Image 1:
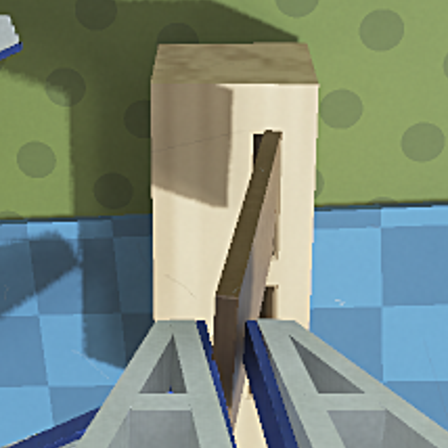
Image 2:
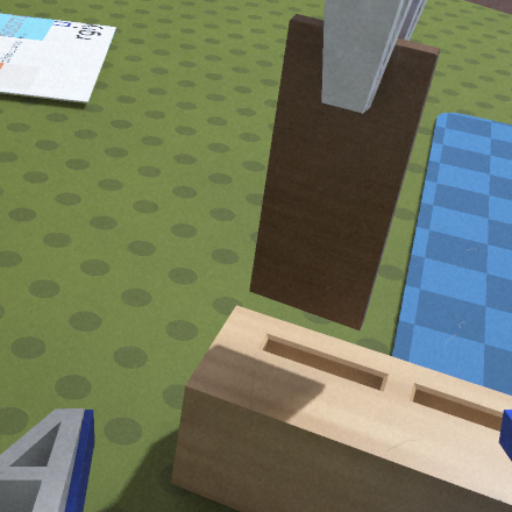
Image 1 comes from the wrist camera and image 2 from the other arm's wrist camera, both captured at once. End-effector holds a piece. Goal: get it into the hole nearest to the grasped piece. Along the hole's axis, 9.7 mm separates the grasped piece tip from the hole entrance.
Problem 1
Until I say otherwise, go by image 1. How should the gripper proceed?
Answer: Tilt the piece's back end 8° right, pivoting on its leading end. Roll it 2° counterclockwise, as seen from its back end. Shift the piece 0.8 mm left and 5.1 mm to the far side. Then guide it straight in.
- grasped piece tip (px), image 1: (268, 192)
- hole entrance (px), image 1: (264, 197)
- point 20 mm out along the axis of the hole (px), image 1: (269, 255)
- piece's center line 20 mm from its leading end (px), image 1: (253, 252)
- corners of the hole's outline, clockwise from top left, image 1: (253, 134), (278, 135), (274, 257), (251, 256)
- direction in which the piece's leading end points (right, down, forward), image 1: [0.27, -0.34, 0.90]
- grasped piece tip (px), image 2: (305, 307)
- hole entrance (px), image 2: (322, 361)
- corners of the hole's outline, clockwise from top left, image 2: (268, 336), (384, 375), (380, 388), (262, 348)
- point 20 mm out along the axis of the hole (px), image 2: (347, 266)
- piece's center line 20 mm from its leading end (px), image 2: (325, 213)
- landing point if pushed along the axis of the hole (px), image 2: (295, 351)
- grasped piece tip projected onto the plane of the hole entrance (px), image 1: (266, 167)
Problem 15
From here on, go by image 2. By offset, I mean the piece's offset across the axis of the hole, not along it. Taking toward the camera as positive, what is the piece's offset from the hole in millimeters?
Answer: -0.8 mm
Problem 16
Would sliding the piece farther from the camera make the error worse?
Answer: Yes
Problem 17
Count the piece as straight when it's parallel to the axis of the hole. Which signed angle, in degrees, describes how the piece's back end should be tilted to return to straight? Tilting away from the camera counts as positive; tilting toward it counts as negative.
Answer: +8°
